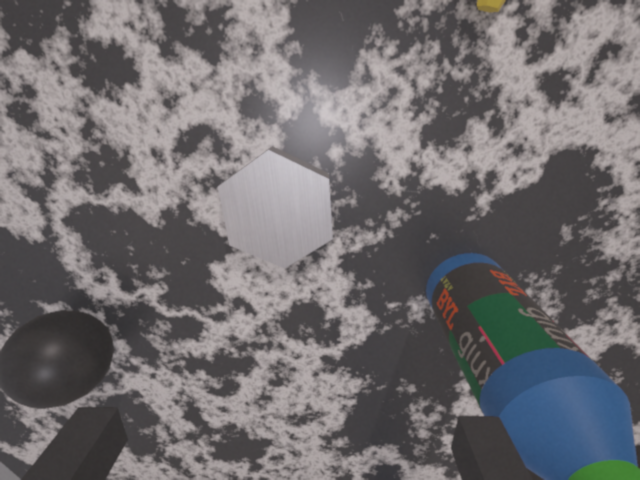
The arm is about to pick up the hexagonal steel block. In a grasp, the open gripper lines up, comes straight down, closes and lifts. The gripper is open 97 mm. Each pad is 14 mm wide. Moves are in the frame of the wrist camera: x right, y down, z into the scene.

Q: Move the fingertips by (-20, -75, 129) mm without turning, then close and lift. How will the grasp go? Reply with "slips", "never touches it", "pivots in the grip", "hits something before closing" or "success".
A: success

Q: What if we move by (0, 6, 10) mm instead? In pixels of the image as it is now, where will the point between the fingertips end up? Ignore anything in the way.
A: (291, 425)

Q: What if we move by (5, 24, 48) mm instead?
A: (308, 418)

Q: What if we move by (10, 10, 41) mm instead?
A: (321, 393)

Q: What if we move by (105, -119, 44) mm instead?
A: (543, 88)
